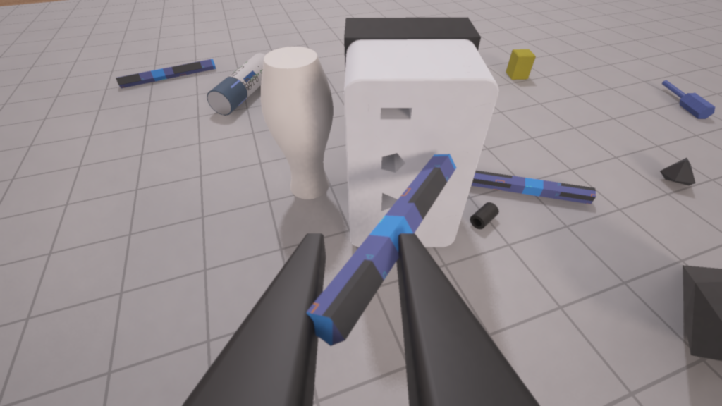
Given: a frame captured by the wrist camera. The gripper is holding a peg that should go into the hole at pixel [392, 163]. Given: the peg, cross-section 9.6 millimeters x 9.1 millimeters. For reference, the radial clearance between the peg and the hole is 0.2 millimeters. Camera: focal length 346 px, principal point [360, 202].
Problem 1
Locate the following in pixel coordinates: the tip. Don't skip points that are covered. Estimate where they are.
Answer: [443, 164]
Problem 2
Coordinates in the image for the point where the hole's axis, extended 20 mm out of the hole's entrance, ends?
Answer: [395, 198]
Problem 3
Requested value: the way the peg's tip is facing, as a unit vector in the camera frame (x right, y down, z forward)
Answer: [0.47, -0.50, 0.73]
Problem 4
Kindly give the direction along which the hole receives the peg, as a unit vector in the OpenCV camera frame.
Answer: [0.00, -0.71, 0.70]
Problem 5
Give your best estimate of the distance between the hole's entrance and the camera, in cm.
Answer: 13.9 cm
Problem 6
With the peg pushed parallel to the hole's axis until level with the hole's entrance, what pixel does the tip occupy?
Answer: [440, 153]
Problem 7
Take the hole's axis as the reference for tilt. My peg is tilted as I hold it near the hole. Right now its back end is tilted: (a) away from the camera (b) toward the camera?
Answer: b
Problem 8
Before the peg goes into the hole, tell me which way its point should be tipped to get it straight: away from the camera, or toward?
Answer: Toward
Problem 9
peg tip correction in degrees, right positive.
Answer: -25
